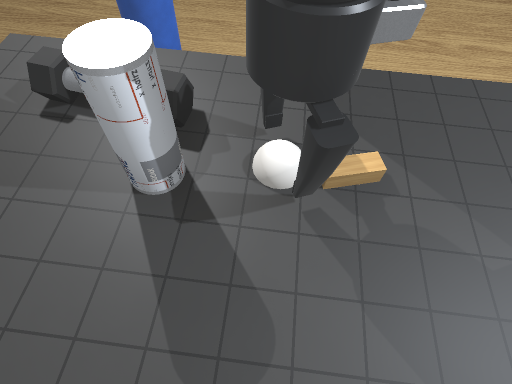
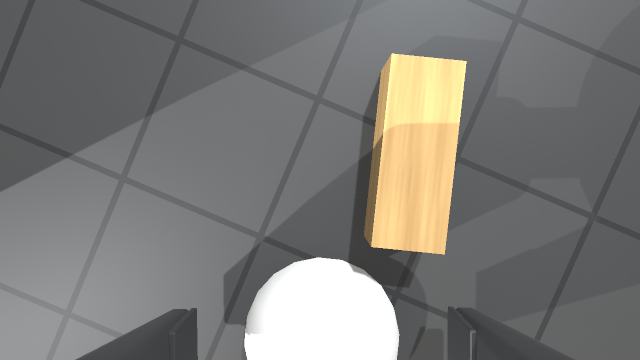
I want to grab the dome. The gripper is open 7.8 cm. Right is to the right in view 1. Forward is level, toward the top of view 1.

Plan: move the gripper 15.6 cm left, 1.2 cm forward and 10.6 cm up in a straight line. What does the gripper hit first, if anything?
The can
